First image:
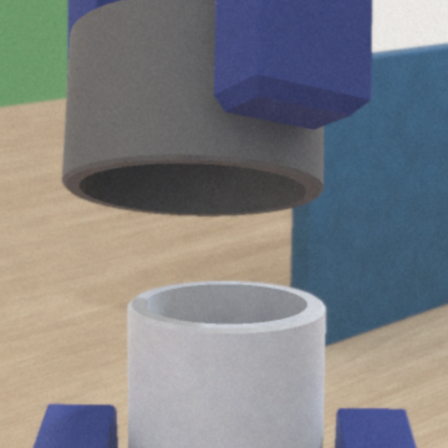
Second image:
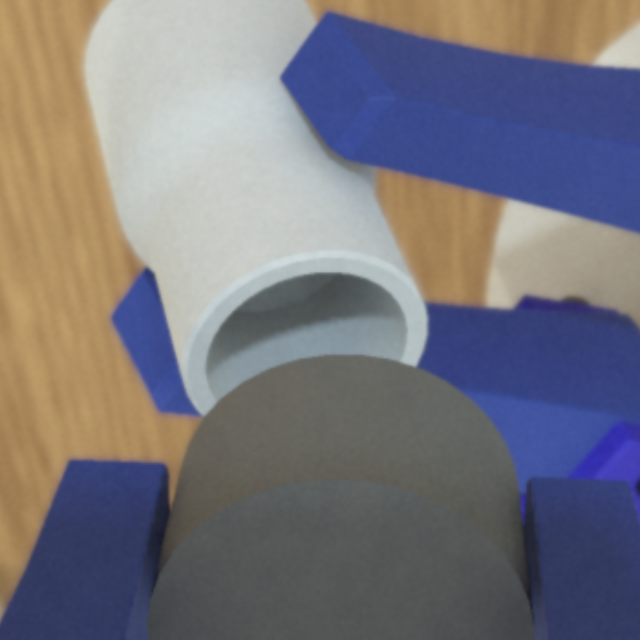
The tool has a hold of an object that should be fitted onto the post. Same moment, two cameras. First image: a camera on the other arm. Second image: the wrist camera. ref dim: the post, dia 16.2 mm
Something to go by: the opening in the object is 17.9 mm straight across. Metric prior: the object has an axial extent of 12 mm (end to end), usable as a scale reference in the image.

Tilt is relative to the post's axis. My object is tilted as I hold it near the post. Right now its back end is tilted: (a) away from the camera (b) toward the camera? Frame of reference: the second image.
b
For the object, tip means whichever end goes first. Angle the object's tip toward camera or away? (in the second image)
toward
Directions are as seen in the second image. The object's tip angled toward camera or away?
away
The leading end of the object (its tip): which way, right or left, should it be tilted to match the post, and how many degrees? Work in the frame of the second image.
Left, 13°
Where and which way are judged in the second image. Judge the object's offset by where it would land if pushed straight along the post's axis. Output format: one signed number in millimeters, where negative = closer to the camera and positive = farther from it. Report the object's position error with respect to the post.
3
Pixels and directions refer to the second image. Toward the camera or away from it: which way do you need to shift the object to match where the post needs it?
Toward
